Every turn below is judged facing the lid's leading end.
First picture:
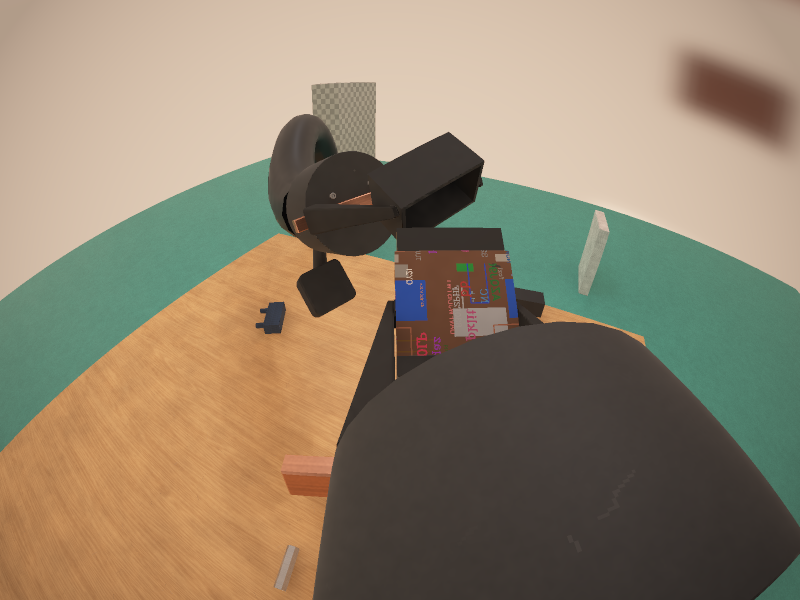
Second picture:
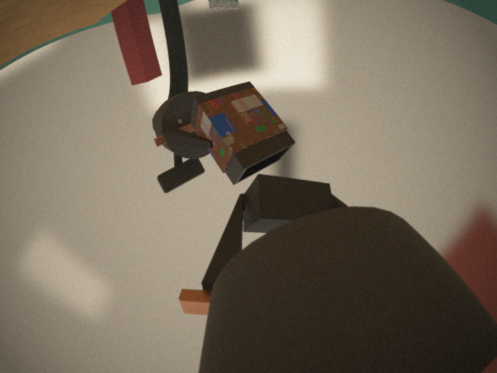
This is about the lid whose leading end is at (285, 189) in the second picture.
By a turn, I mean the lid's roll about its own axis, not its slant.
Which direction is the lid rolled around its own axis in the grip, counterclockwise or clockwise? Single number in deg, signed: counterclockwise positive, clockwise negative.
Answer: 17
